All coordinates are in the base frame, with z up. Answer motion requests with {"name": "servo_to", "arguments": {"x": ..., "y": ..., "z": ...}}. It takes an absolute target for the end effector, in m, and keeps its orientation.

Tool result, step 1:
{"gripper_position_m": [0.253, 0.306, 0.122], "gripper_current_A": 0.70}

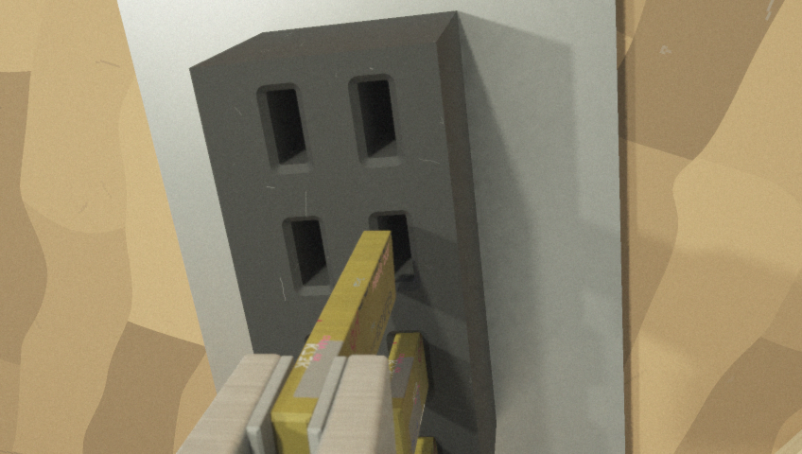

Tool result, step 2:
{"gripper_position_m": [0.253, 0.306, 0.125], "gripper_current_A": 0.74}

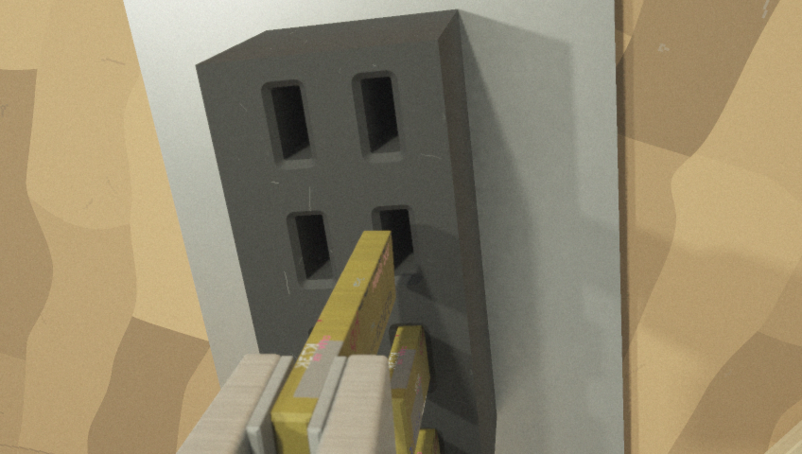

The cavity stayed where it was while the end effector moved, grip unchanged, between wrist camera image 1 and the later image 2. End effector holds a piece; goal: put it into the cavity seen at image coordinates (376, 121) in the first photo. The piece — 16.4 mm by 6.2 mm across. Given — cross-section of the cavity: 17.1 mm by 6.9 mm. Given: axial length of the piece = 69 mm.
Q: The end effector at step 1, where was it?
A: [0.253, 0.306, 0.122]
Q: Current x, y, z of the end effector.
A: [0.253, 0.306, 0.125]
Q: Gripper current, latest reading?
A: 0.74 A
